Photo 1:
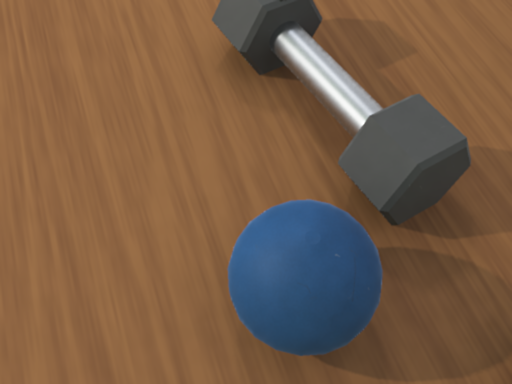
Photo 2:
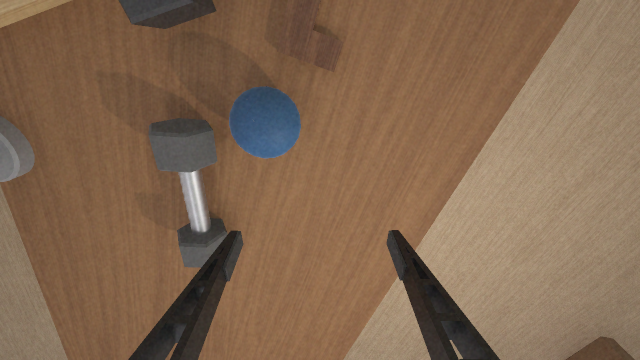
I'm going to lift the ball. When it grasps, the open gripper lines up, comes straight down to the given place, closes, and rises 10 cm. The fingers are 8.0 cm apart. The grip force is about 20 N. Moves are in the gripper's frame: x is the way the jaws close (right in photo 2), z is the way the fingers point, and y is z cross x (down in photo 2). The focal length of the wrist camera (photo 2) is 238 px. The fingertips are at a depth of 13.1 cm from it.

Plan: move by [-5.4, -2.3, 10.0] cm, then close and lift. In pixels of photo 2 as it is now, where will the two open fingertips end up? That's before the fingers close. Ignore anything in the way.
[207, 137] and [299, 138]

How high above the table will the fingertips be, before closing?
7.9 cm

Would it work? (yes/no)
no
